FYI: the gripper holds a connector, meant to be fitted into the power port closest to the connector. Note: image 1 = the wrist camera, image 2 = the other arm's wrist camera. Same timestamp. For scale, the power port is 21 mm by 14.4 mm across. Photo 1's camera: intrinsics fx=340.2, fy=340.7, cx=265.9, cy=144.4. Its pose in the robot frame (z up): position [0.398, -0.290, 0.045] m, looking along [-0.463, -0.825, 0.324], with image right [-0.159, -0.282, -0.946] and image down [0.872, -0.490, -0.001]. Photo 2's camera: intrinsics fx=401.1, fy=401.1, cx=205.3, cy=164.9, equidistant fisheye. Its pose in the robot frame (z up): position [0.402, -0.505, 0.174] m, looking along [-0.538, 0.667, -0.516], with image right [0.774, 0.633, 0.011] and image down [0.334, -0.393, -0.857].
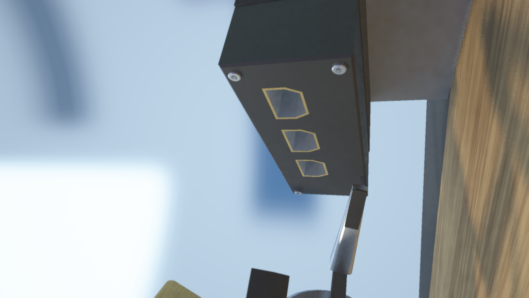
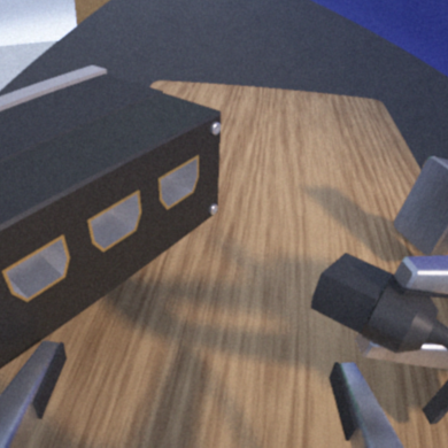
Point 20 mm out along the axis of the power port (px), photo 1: (281, 143)
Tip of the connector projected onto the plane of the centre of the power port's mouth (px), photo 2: (160, 196)
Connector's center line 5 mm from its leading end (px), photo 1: (267, 288)
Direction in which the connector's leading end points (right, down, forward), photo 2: [-0.76, -0.33, 0.57]
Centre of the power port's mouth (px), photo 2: (180, 183)
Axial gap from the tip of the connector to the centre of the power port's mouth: 70 mm

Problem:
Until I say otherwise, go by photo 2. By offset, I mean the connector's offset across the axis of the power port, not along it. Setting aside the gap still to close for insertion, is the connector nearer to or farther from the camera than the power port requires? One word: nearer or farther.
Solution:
nearer

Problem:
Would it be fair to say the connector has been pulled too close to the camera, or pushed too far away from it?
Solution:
pulled
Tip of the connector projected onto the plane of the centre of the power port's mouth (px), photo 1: (292, 118)
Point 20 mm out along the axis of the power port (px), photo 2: (219, 203)
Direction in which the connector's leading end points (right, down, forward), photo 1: [0.17, -0.89, 0.43]

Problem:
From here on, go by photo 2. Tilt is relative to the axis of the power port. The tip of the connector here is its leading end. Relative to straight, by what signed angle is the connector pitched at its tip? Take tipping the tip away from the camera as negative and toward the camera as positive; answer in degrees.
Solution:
-2°

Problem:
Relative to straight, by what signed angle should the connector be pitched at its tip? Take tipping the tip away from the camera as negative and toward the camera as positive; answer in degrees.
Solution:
+2°
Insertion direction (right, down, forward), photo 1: [0.16, -0.87, 0.46]

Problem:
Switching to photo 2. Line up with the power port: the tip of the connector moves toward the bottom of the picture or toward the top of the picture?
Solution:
Up
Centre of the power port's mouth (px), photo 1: (287, 104)
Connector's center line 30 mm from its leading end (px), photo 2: (414, 322)

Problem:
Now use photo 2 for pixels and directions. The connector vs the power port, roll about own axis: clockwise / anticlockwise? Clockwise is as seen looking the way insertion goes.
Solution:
Clockwise
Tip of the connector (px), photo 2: (326, 280)
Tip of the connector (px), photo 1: (270, 274)

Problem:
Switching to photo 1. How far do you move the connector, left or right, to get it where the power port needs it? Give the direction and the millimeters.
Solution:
4 mm left

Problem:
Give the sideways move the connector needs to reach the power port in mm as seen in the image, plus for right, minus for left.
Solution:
-4 mm

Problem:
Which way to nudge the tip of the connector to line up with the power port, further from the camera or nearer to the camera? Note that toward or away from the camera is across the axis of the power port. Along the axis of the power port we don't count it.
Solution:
Nearer
